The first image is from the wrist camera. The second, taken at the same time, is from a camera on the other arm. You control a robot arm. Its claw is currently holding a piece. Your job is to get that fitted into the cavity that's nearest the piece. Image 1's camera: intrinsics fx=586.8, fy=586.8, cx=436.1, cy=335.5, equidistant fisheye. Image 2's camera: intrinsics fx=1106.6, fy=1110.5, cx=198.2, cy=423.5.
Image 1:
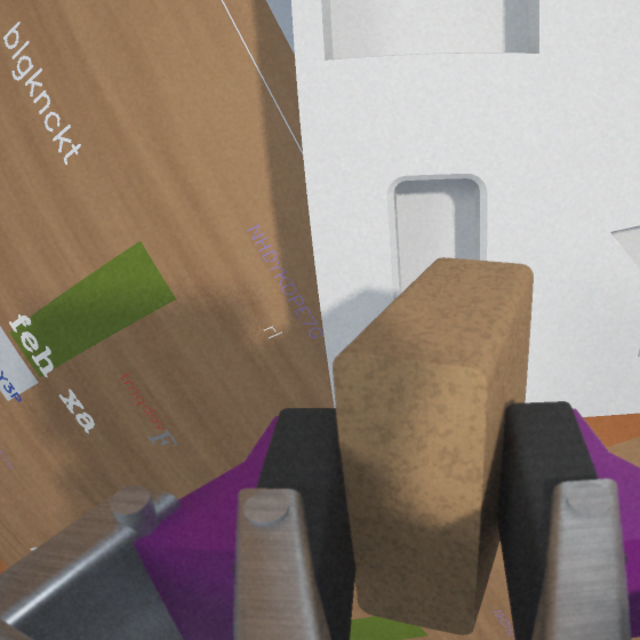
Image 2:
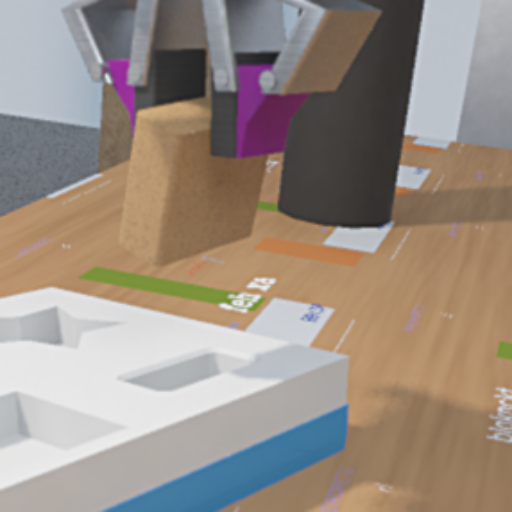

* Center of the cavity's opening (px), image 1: [439, 274]
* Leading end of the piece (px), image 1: [478, 376]
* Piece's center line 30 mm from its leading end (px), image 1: [430, 477]
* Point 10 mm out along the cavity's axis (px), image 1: [441, 292]
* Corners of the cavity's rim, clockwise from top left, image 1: [392, 182], [480, 179], [480, 355], [403, 359]
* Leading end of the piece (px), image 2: [186, 239]
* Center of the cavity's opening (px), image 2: [190, 367]
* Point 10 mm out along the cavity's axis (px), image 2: [191, 335]
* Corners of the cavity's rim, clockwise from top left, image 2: [117, 377], [213, 346], [260, 358], [164, 391]
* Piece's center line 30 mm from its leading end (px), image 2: [204, 141]
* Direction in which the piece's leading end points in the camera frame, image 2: [-0.17, 0.80, 0.58]
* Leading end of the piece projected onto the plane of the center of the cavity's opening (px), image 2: [186, 361]
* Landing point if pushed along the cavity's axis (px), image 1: [463, 289]
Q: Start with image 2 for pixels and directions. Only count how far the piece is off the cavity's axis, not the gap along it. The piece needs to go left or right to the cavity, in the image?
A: Right
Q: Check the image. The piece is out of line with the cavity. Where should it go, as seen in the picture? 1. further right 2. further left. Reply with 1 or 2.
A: 1
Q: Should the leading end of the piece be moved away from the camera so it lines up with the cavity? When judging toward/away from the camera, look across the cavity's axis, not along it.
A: No
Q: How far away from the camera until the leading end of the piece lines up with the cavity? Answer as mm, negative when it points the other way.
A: -7
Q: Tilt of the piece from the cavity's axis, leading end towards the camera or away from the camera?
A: Away
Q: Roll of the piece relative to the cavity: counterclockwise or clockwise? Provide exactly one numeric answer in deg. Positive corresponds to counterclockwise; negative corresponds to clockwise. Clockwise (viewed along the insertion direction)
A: -1
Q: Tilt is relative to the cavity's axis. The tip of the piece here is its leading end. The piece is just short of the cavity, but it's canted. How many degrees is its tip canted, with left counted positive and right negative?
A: +9°
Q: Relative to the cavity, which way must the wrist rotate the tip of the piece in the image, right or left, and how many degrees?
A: Right, 9 degrees
